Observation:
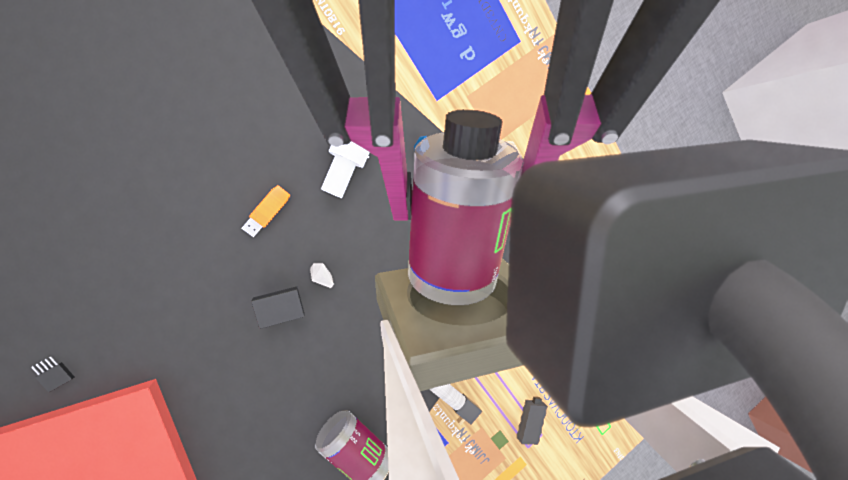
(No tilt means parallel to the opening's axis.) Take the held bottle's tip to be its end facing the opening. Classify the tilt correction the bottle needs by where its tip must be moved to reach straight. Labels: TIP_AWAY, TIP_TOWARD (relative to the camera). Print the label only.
TIP_TOWARD
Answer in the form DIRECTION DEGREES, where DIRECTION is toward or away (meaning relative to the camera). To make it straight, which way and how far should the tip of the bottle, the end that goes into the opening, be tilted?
toward 8
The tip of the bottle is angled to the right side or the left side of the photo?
It is angled to the left side.
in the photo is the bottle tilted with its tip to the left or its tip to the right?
left
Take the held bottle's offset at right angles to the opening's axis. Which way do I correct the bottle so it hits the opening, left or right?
right
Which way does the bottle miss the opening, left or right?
left
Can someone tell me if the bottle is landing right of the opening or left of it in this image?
It's landing left of it.
